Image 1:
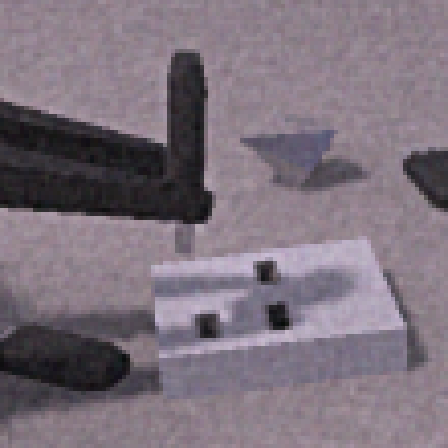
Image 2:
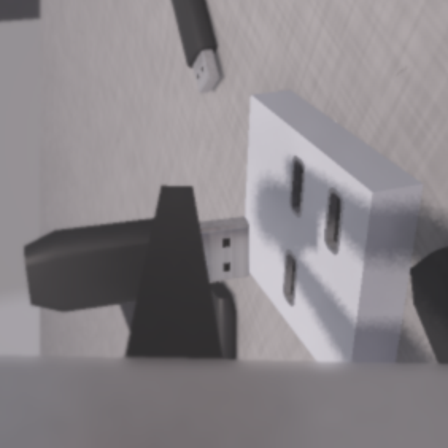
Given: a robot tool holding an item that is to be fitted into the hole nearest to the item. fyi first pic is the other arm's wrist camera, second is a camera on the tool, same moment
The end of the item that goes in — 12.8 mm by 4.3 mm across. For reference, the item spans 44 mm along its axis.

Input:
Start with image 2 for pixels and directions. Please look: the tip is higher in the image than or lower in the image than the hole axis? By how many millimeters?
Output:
2 mm lower
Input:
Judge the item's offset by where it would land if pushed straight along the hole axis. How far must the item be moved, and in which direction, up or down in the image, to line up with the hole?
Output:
2 mm up
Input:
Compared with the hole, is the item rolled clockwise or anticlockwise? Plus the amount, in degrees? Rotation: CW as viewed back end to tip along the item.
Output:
2 degrees anticlockwise
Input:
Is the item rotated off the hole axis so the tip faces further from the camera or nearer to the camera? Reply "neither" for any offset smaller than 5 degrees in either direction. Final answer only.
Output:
nearer
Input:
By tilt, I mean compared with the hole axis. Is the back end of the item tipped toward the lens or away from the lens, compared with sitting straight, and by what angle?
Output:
Away from the lens, 8°
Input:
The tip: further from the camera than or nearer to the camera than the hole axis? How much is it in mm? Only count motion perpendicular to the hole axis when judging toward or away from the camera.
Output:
3 mm nearer
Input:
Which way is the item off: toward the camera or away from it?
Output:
Toward the camera, 3 mm.
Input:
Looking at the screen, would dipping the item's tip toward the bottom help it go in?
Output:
No
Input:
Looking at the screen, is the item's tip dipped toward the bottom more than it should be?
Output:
Yes
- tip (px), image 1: [182, 245]
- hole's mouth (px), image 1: [207, 325]
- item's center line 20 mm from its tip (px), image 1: [184, 162]
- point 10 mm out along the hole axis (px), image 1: [203, 288]
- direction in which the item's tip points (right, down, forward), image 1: [-0.03, 0.89, 0.45]
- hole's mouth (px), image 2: [333, 221]
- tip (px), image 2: [247, 246]
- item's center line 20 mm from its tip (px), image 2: [149, 259]
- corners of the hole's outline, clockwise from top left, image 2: [330, 189], [341, 199], [336, 252], [325, 242]
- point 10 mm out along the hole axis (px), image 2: [291, 228]
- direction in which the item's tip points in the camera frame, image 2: [0.98, -0.10, 0.16]
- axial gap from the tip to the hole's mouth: 22 mm
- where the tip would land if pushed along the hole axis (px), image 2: [342, 229]
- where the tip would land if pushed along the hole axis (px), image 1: [193, 327]
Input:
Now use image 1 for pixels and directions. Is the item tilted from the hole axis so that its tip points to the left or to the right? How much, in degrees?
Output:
8 degrees left
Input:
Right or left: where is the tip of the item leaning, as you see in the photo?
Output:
left
